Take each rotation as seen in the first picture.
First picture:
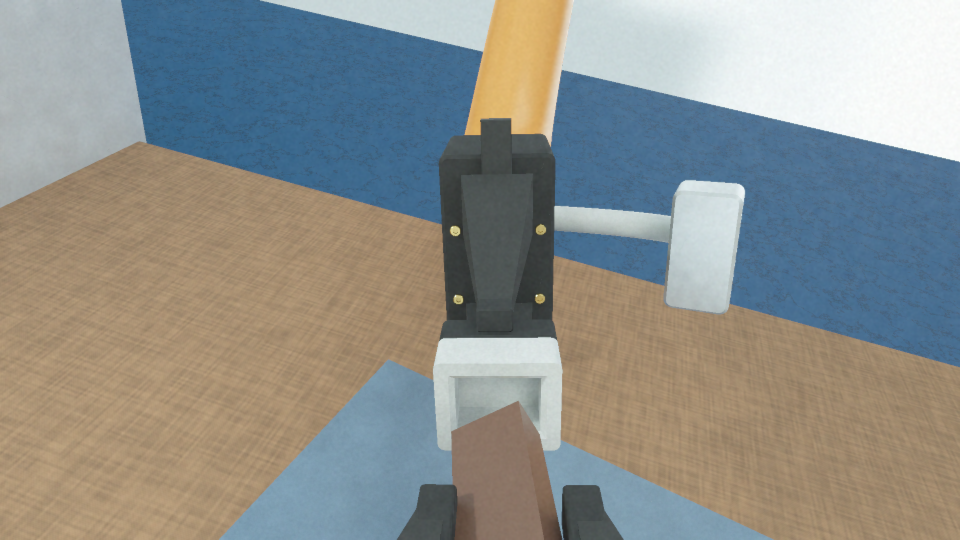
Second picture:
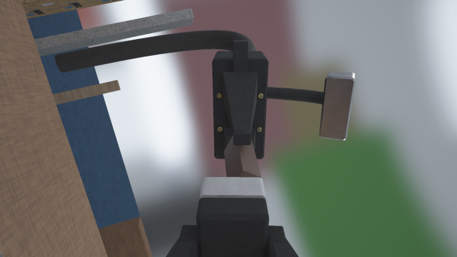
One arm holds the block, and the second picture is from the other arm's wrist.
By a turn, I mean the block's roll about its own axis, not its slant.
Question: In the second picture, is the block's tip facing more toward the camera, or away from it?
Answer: Toward
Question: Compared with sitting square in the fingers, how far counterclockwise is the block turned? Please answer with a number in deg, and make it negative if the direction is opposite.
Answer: 26
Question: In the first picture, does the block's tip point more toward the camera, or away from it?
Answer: Away
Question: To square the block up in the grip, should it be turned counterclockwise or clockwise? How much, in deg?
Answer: Clockwise, 26 degrees
